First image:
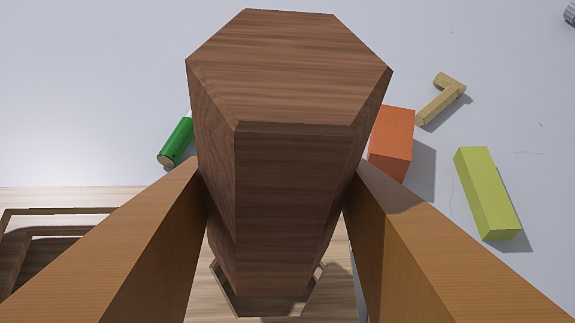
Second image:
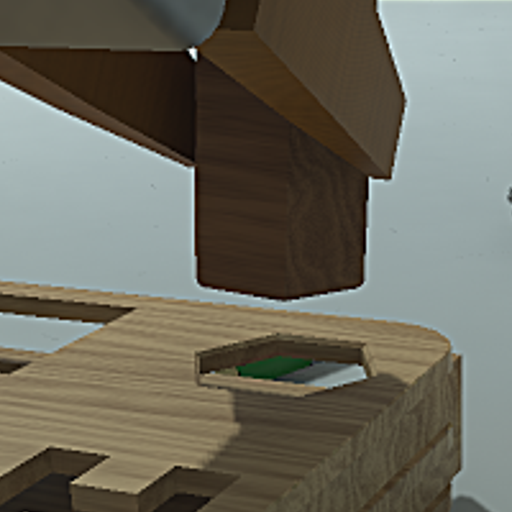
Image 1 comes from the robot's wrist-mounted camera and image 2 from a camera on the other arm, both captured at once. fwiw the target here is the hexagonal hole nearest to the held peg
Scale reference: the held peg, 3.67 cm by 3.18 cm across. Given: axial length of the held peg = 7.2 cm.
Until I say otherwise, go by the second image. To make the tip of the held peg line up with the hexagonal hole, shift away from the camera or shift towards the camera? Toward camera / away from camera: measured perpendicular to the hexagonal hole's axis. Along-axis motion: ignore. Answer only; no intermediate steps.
Away
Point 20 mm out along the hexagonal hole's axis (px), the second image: [280, 267]
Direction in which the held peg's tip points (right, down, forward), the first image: [-0.10, 0.61, 0.79]
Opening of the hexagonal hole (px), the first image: [269, 265]
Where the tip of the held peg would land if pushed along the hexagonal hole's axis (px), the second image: [281, 366]
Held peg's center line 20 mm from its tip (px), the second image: [279, 173]

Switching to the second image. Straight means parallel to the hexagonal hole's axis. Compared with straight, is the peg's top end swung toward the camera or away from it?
The top end is swung toward the camera.

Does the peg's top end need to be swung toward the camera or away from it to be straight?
The top end needs to be swung away from the camera.

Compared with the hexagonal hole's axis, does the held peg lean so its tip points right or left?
Left

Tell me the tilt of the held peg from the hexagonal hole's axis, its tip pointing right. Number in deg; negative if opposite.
-3.7
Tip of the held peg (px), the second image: [277, 274]
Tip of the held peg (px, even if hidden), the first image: [269, 246]
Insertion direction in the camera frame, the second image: [0.02, 0.93, 0.36]
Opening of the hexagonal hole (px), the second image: [284, 363]
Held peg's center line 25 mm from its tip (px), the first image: [274, 203]
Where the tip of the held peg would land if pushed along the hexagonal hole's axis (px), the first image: [270, 271]
